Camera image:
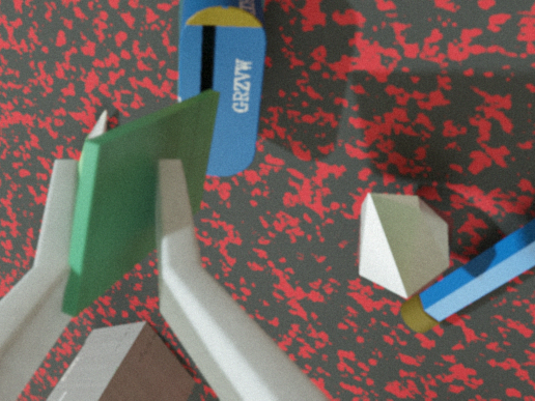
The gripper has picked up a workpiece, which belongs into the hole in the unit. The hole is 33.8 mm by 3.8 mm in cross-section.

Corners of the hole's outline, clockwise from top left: (202, 24), (216, 25), (211, 124), (198, 124)
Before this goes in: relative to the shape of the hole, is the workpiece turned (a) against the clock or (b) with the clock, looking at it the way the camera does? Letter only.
b
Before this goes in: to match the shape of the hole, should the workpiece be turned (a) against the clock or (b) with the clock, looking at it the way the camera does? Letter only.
a
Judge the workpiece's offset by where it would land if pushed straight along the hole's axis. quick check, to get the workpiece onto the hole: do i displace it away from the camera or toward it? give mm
toward the camera, 13.1 mm
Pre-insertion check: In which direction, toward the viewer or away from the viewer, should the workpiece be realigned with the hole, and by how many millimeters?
Toward the viewer, 13.1 mm
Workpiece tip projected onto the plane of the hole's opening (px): (205, 114)
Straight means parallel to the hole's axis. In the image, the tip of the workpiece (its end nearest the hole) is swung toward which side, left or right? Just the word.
right
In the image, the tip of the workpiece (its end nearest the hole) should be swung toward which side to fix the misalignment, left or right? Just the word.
left
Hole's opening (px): (207, 77)
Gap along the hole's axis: 15.1 mm
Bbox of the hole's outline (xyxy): [198, 24, 216, 124]
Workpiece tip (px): (205, 149)
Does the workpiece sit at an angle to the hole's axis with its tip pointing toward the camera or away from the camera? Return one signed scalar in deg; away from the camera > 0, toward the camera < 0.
27.0
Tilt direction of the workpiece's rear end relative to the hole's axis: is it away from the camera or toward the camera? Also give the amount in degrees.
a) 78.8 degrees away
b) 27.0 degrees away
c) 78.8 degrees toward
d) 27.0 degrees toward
d
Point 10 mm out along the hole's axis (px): (206, 99)
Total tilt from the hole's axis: 33.4 degrees
